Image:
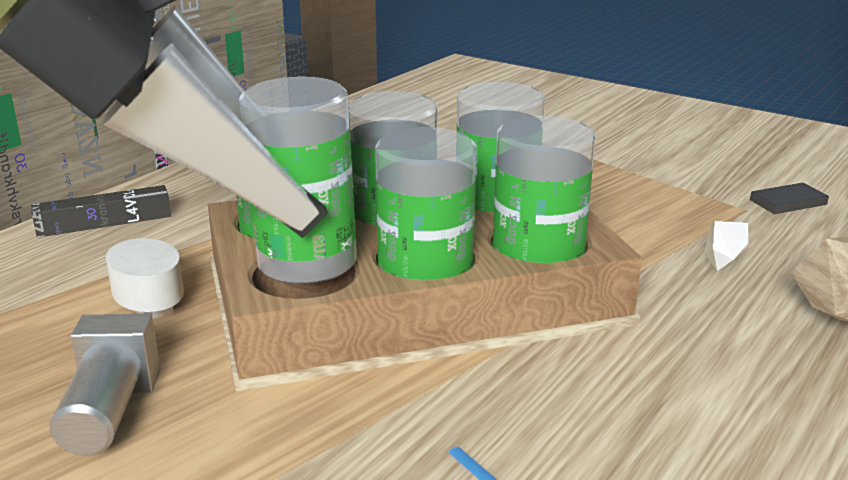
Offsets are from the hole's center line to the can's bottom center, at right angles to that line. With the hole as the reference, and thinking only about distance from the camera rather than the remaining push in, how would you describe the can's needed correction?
Closer to the camera
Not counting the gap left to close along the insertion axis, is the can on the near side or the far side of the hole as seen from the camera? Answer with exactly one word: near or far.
far
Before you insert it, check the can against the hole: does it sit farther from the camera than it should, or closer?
Farther
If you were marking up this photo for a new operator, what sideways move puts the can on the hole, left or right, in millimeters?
Left, 2.2 mm
